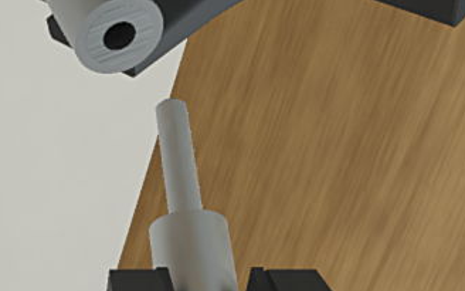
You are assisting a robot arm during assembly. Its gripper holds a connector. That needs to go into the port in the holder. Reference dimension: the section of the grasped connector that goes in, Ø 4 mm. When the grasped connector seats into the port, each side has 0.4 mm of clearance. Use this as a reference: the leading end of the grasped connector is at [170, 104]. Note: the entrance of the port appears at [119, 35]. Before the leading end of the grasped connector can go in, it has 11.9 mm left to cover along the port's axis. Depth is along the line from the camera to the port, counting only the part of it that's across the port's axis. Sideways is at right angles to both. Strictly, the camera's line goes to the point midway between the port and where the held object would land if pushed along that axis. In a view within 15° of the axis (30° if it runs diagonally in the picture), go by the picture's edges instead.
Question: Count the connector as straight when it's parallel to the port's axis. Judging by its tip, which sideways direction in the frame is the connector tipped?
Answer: Right

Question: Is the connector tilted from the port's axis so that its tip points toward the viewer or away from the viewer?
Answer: toward

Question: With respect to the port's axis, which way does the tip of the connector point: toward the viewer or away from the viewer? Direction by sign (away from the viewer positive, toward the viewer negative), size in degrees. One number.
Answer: -7.8

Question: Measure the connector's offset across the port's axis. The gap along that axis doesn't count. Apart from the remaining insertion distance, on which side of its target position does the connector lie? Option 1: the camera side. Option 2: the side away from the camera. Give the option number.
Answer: 2

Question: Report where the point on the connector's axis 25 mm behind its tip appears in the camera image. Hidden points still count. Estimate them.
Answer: [195, 281]

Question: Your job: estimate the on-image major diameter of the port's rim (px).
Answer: 36 px

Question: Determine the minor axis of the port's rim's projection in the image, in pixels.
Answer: 26 px

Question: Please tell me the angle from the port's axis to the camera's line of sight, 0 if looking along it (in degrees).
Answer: 41.4°

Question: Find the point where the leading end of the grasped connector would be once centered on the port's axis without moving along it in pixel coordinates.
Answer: [152, 88]

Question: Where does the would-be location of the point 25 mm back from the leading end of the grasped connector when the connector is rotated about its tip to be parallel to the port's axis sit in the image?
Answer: [258, 240]

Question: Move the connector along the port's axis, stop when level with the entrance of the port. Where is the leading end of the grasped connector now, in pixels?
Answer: [136, 51]
